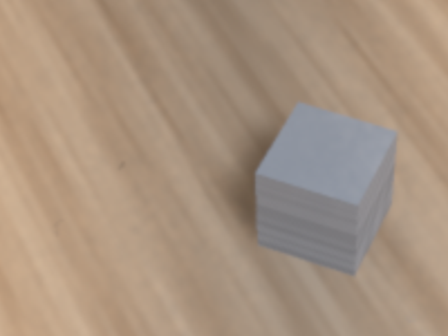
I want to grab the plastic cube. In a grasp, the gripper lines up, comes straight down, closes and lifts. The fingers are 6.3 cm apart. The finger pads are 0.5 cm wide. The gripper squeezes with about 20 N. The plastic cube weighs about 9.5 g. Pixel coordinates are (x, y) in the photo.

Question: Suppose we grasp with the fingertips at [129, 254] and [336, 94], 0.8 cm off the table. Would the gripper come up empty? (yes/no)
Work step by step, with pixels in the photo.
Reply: Way in: clear.
Between the pads: nothing. They close 0.3 cm to the side of it.
Answer: yes
